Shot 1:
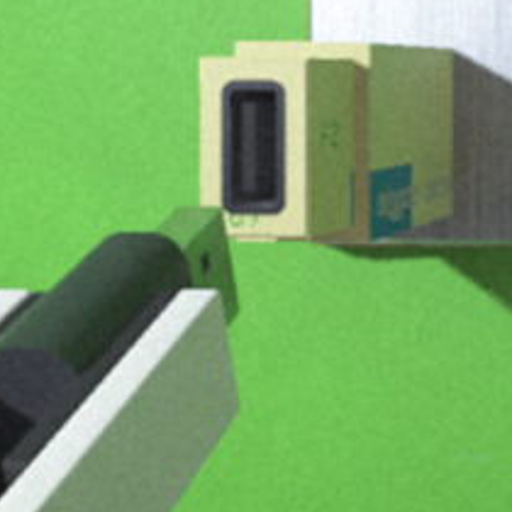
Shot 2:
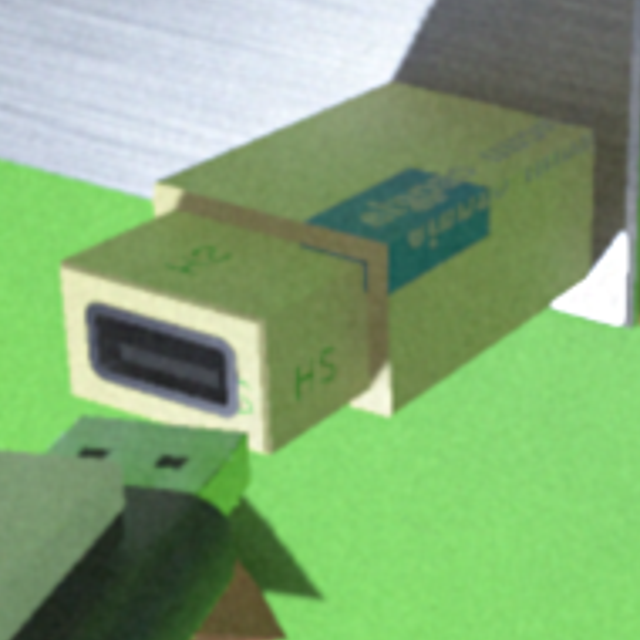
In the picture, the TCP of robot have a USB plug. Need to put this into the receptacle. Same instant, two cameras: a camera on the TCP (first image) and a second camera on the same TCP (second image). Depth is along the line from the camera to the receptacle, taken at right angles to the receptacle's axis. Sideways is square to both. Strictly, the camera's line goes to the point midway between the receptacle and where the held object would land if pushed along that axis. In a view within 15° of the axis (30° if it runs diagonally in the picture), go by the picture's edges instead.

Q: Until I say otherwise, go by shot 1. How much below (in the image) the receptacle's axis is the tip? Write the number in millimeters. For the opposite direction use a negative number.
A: 10.4
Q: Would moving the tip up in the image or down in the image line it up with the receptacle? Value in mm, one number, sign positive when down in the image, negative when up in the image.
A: -10.4
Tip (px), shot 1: (210, 259)
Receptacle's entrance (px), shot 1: (253, 147)
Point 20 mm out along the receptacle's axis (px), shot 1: (158, 159)
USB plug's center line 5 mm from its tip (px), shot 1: (189, 283)
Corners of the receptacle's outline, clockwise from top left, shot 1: (229, 88), (277, 89), (277, 206), (230, 206)
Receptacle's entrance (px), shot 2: (161, 359)
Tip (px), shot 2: (166, 449)
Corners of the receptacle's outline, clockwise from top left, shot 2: (94, 311), (226, 349), (229, 408), (99, 369)
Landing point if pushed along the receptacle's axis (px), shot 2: (272, 385)
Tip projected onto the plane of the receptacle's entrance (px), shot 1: (260, 245)
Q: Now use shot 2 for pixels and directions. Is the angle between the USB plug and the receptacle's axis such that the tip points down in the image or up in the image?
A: Up
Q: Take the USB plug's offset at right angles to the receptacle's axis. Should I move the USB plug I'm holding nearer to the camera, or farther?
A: I should move it farther.
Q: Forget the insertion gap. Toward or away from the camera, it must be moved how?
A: Away from the camera
